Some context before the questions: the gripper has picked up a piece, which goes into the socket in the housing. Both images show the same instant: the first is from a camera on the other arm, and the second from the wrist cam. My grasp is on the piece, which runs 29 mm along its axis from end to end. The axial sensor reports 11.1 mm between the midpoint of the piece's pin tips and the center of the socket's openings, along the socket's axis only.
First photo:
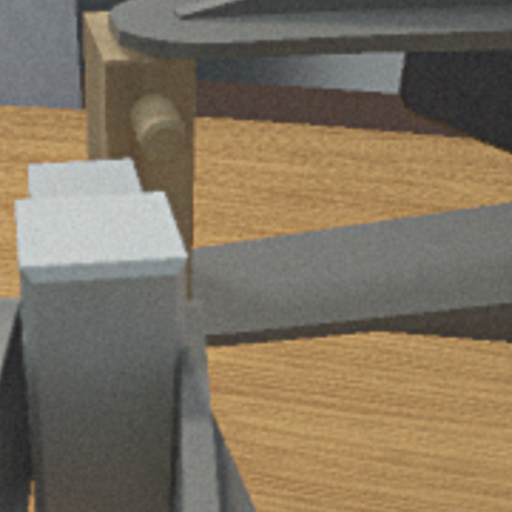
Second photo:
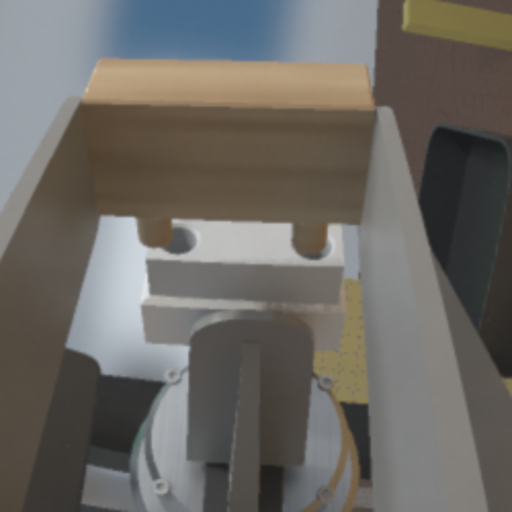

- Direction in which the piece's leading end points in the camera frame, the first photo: [0.15, 0.51, -0.85]
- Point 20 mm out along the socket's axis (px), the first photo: (68, 222)
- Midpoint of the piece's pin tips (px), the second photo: (231, 242)
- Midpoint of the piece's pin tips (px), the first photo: (165, 237)
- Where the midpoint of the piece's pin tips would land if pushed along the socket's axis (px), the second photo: (231, 288)
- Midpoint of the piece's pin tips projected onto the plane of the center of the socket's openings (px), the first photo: (182, 286)
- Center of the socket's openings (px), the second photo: (245, 241)
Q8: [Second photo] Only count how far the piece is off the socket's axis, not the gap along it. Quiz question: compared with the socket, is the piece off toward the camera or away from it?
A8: Toward it
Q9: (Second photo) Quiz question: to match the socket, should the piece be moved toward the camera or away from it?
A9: Away from it
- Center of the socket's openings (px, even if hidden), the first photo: (82, 308)
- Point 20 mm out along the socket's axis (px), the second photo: (248, 153)
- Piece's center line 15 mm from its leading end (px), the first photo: (142, 180)
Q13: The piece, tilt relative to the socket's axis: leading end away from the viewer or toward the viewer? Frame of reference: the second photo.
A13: Toward
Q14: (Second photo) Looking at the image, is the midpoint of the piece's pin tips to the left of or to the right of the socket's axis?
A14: Left
